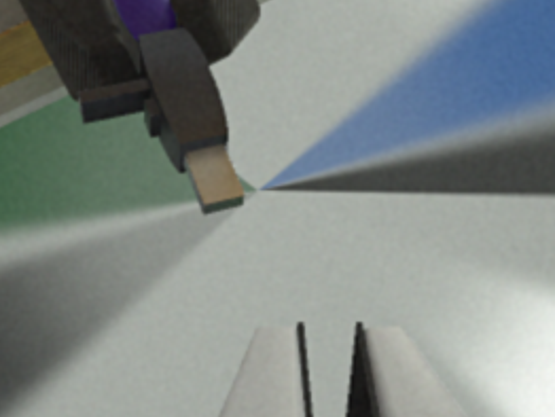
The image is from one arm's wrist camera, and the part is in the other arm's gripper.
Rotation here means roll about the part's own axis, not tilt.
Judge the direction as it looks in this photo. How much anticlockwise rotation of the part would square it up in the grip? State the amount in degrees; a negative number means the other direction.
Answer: +18
